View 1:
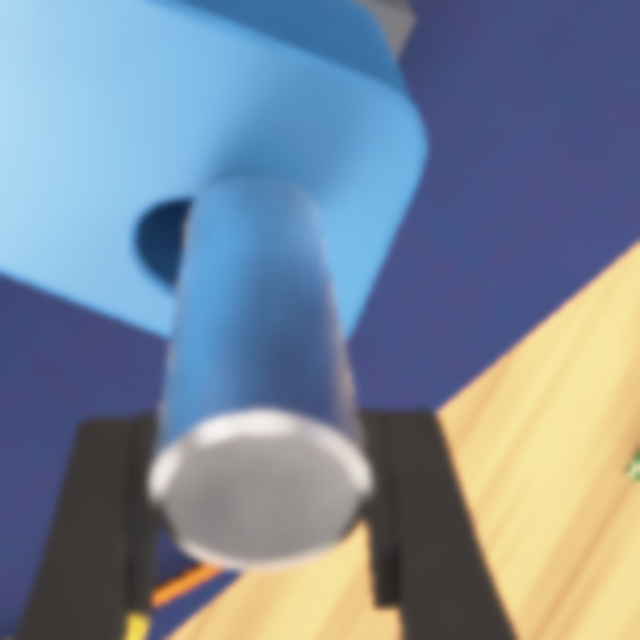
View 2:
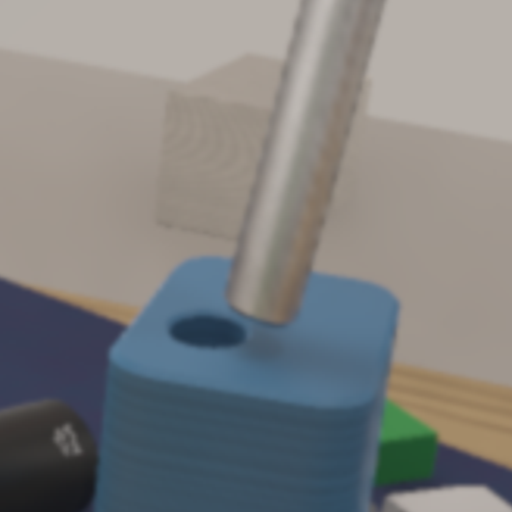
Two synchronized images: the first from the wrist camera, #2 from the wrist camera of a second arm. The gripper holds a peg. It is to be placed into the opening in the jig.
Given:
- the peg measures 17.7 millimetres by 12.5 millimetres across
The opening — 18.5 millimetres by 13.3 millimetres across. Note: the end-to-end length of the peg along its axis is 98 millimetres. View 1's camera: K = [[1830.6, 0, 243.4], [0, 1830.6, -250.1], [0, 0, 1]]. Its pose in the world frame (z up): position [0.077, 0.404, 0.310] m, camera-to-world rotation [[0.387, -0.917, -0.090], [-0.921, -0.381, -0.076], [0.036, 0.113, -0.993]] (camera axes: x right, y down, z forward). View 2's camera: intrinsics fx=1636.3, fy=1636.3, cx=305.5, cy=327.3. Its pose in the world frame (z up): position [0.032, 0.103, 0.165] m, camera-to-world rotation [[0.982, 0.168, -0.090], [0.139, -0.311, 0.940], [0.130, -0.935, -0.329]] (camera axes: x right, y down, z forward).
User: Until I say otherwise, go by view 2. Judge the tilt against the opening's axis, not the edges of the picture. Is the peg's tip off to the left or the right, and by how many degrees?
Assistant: The left, 8°

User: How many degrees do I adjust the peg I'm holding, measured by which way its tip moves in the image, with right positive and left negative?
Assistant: 8°

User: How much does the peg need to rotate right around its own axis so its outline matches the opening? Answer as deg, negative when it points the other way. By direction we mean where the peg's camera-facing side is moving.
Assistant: -24

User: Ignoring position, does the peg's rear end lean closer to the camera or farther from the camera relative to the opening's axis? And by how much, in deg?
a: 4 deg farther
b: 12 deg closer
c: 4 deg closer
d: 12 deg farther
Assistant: a

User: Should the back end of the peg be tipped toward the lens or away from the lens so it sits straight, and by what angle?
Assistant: Toward the lens, 4°

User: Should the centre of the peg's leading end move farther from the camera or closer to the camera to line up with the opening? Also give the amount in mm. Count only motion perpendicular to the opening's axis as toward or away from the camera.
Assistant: Farther, 5 mm
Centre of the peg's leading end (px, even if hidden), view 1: (254, 220)
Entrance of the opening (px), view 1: (200, 251)
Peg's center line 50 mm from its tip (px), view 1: (256, 326)
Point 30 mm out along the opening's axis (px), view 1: (203, 347)
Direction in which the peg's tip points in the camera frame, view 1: [0.00, 0.03, 1.00]
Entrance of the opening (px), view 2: (208, 328)
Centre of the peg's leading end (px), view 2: (259, 312)
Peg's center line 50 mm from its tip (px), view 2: (337, 19)
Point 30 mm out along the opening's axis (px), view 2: (228, 158)
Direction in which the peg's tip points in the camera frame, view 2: [-0.26, 0.93, 0.25]
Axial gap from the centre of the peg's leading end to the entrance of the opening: 6 mm
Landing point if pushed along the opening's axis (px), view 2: (255, 344)
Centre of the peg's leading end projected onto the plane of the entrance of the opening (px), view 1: (252, 204)

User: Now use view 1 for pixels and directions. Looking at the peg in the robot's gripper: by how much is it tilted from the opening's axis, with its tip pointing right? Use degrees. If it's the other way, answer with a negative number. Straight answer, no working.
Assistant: 1

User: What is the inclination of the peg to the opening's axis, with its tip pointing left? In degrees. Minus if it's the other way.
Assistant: -1
